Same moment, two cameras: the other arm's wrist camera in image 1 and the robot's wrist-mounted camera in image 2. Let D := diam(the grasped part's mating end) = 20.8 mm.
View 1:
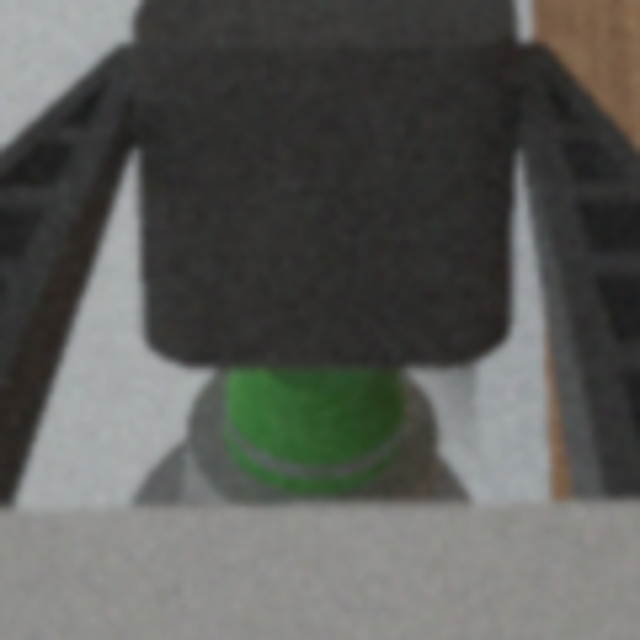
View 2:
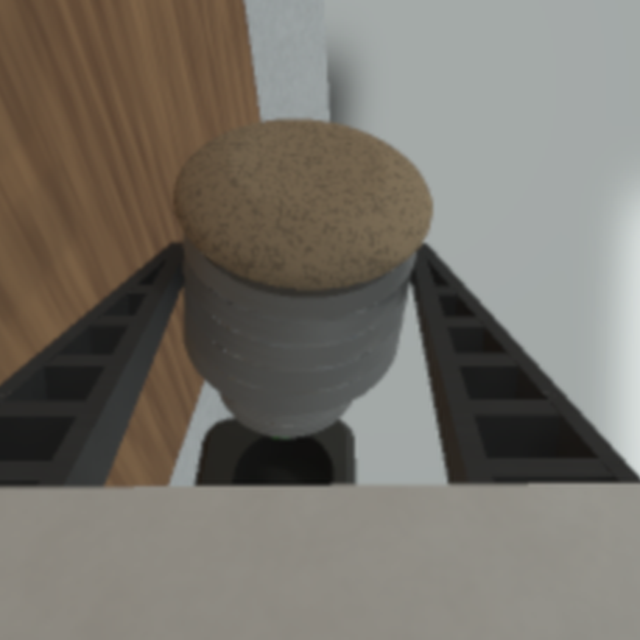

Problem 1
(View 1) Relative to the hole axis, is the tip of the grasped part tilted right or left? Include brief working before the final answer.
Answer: Tip at [321, 348]
20 mm back along its center line: [308, 496]
If it were straight, that would be at [322, 500]
The difference has a component of 14.5 px left
At about 8.57 px/mm, that's 14.5 / 8.57 = 1.7 mm
Its rear end leans asin(1.7 / 20) = 5° that way, so its tip points right
=> right
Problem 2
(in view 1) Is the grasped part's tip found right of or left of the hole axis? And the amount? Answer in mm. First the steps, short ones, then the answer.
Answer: Tip at [321, 348], hole at [319, 245]
Gap along the axis ≈ 16.1 mm
Pushed straight in, it lands at [319, 219]
Its miss has a component of 0.9 px right
Scale that way ≈ 9.14 px/mm
Offset = 0.9 / 9.14 = 0.1 mm
=> 0.1 mm right
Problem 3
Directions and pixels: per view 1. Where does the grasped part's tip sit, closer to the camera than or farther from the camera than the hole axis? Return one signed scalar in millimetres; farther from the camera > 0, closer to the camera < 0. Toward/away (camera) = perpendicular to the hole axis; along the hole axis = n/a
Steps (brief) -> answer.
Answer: View 1: tip at [321, 348], hole at [319, 245]
View 2: tip at [284, 406], hole at [283, 476]
Let g be the gap along the axis, d the offset away from view 1's camera, and s the offset to the right in view 1
s ≈ 0.1 mm
In view 1 it looks 10.9 mm out along the axis: 0.85 g - 0.53 d = 10.9
In view 2 it looks 13.0 mm out along the axis: 0.53 g + 0.83 d + 0.14 s = 13.0
Solving: g = 16.1 mm, d = 5.3 mm
=> 5.3
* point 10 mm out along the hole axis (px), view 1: [320, 328]
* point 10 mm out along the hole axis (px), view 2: [282, 447]
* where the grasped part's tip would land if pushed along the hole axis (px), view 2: [286, 454]
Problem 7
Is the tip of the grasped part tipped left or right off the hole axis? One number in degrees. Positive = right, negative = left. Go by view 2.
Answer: -5
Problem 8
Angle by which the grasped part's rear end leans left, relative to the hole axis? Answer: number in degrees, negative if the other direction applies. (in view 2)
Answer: -5
